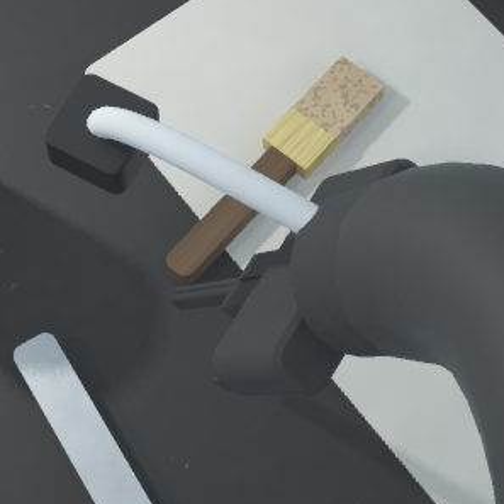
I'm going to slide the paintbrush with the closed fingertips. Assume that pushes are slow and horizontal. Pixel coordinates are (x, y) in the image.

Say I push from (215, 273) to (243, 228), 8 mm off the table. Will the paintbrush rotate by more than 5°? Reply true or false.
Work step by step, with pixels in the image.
In the image, it goes mostly up.
The center of mass is at (282, 160).
The push's line passes through the center of mass.
Pushing up, through the center of mass, slides it with almost no turn.
Answer: false
